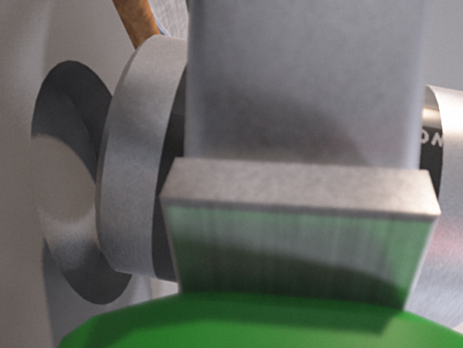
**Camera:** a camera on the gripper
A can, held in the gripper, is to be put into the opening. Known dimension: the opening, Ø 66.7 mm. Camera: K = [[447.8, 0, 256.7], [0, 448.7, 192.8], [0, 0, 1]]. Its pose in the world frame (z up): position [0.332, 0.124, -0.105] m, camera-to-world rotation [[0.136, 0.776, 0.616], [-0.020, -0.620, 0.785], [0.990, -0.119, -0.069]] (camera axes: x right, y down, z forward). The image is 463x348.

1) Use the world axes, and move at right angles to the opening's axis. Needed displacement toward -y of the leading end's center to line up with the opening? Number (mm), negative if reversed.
2
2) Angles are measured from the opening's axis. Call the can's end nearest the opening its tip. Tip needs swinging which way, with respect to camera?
Away from the camera.
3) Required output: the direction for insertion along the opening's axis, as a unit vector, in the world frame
[0.00, 0.00, -1.00]
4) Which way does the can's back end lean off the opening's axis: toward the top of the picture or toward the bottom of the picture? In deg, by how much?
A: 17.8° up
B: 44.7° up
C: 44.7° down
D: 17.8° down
D
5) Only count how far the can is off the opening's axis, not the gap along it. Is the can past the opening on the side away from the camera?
No
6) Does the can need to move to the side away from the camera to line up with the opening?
Yes
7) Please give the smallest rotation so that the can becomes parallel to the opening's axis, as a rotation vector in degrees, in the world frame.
[-8, -16, 0]
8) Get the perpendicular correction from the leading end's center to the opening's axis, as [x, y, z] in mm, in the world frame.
[6.3, -2.2, 0.0]
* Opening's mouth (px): [99, 183]
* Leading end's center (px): [138, 154]
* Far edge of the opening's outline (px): [137, 175]
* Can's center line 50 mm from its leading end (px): [318, 188]
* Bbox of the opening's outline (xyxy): [30, 60, 140, 304]
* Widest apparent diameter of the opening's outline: 247 px
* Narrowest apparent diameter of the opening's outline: 105 px
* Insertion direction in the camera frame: [-0.99, 0.12, 0.07]
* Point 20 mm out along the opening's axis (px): [169, 174]
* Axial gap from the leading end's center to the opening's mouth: 13 mm
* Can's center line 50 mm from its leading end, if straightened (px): [321, 130]
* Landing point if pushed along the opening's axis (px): [93, 160]
